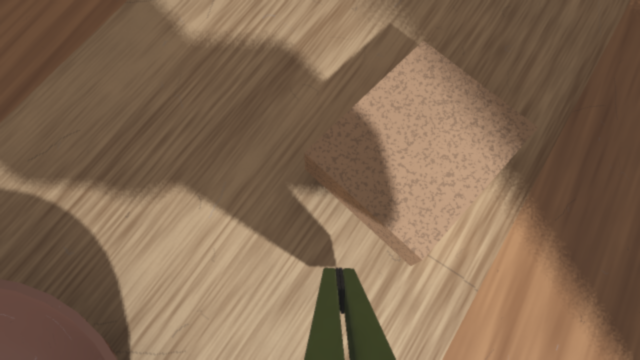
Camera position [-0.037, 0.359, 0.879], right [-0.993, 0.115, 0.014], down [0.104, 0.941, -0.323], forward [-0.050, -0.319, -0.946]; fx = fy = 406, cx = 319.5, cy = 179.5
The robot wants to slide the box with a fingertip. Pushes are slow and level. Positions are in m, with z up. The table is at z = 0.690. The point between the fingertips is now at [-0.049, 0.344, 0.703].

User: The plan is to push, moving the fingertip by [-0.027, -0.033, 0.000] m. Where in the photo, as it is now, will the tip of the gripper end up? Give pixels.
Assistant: [387, 198]

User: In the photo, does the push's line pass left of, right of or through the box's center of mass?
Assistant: Through it

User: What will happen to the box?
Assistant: It slides along with almost no turn.

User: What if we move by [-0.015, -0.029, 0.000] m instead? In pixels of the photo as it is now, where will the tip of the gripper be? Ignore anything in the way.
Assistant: [363, 208]

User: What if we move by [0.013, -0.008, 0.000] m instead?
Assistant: [305, 264]
